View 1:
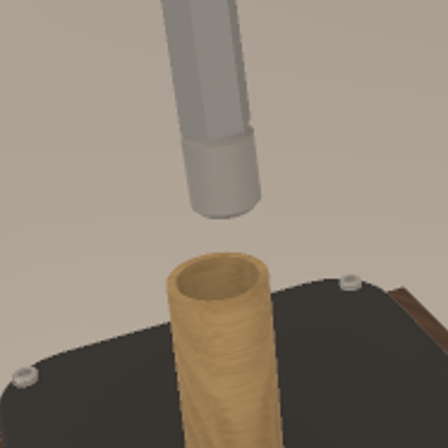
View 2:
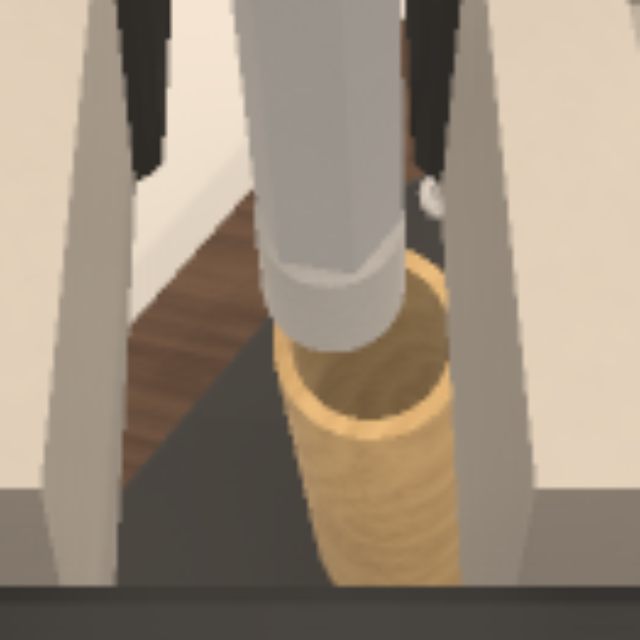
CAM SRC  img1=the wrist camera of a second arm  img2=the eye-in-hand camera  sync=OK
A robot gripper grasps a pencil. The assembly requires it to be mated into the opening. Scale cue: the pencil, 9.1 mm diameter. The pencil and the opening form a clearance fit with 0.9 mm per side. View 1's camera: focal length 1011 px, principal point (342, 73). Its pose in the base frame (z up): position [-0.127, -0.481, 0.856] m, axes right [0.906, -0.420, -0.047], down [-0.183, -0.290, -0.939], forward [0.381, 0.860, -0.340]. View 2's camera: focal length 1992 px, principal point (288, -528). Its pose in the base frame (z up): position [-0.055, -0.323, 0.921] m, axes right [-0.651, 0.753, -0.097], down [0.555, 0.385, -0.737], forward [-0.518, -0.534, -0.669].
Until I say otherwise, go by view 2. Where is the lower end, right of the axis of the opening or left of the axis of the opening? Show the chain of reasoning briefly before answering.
Lower end at (334, 287), opening at (370, 337)
Gap along the axis ≈ 10.1 mm
Pushed straight in, it lands at (346, 357)
Its miss has a component of 27.2 px left
Scale that way ≈ 14.77 px/mm
Offset = 27.2 / 14.77 = 1.8 mm
Final answer: Left
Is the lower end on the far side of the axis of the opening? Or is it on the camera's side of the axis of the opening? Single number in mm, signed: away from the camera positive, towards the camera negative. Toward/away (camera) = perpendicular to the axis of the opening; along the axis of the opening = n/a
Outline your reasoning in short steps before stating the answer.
View 2: lower end at (334, 287), opening at (370, 337)
View 1: lower end at (227, 207), opening at (217, 277)
Let g be the gap along the axis, d the offset away from view 2's camera, and s the offset to the right in view 2
s ≈ -1.8 mm
In view 2 it looks 3.3 mm out along the axis: 0.41 g + 0.91 d + 0.01 s = 3.3
In view 1 it looks 8.7 mm out along the axis: 0.86 g - 0.46 d + 0.22 s = 8.7
Solving: g = 10.1 mm, d = -0.9 mm
Final answer: -0.9
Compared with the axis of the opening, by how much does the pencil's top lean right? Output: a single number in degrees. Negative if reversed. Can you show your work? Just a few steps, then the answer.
Lower end at (334, 287)
30 mm back along its center line: (317, 37)
If it were straight, that would be at (288, 30)
The difference has a component of 27.1 px right
At about 18.54 px/mm, that's 27.1 / 18.54 = 1.5 mm
Its top leans asin(1.5 / 30) = 3° that way, so its lower end points left
Final answer: 3
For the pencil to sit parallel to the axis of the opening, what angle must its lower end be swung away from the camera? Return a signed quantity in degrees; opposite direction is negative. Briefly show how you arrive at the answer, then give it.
If it were straight, the pencil would be seen about 26° from end-on
It's seen about 25° from end-on
Its top leans 26 - 25 = 1° towards the camera, so its lower end points away from the camera
Final answer: -1
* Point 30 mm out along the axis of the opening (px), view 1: (195, 62)
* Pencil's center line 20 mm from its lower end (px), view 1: (206, 58)
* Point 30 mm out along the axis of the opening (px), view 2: (334, 106)
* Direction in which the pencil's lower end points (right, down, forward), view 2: [0.05, 0.73, 0.68]
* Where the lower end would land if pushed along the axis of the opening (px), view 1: (233, 275)
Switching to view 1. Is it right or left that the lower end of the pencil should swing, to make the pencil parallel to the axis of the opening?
Left
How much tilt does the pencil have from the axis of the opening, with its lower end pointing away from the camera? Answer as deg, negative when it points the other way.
-2
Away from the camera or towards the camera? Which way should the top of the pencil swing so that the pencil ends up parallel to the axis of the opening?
Towards
